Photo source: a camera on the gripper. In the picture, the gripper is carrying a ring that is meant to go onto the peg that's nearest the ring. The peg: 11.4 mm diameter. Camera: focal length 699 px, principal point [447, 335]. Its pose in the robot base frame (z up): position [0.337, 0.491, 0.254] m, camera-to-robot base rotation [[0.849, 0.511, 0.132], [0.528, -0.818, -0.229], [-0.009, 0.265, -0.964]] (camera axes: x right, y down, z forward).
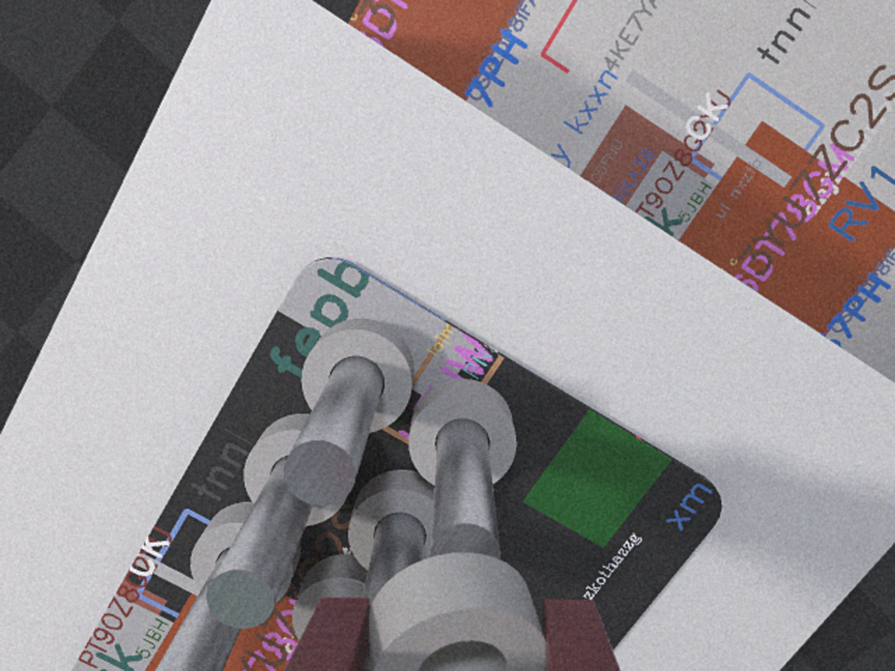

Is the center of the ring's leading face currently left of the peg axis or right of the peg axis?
left

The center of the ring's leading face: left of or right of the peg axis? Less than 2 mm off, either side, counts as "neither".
left

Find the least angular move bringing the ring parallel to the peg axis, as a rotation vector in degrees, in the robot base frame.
[-5, -14, 0]

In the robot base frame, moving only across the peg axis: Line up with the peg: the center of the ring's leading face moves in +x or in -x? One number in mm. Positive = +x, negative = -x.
+1.1

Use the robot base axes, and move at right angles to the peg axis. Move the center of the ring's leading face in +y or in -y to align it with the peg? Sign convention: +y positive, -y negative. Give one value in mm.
+2.9

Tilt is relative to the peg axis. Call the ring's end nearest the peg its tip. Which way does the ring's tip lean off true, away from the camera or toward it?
Toward

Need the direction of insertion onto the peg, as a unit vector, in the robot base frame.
[0.00, 0.00, -1.00]

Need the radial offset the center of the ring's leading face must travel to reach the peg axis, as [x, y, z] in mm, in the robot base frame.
[1.1, 2.9, 0.0]

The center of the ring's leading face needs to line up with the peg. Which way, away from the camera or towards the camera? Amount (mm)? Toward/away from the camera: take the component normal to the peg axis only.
1.9 mm towards

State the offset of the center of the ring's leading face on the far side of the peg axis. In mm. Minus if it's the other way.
+1.9

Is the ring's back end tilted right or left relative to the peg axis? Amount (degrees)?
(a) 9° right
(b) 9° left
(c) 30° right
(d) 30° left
a

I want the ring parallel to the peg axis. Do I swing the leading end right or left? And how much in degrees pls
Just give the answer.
9° right
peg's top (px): [465, 554]
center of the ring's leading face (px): [450, 612]
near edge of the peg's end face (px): [465, 523]
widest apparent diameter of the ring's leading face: 163 px
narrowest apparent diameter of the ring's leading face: 113 px
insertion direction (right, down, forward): [0.01, -0.26, 0.96]
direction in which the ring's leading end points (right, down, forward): [-0.16, -0.45, 0.88]
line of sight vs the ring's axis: 50°
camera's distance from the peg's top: 11.9 cm
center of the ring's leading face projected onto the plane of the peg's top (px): [450, 564]
